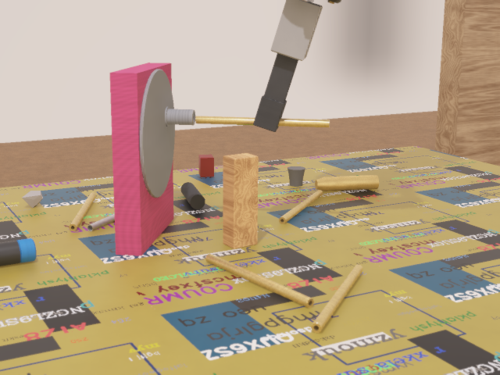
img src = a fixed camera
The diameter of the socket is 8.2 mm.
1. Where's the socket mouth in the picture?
[194, 117]

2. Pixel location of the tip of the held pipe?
[196, 119]

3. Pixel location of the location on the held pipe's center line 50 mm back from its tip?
[249, 121]

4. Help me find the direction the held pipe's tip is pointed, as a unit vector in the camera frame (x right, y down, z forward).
[-0.99, -0.04, 0.13]

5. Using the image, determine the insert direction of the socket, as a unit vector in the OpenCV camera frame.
[-0.99, -0.04, 0.13]

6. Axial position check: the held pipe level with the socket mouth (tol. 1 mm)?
Yes

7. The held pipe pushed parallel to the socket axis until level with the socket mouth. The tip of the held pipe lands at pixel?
[196, 119]

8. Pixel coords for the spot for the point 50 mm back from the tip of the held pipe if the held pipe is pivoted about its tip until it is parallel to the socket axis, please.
[249, 121]

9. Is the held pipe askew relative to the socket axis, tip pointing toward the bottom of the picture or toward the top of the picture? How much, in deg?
0°

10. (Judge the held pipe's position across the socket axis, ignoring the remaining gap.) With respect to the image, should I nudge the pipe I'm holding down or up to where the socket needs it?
up

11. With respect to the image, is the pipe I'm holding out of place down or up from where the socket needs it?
down

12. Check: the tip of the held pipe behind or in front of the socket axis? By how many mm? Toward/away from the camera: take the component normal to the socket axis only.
Hard to tell from this view: probably between 2.0 mm behind and 21.0 mm behind. I'd look again from closer, or from another side.

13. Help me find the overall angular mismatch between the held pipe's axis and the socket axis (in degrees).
0°
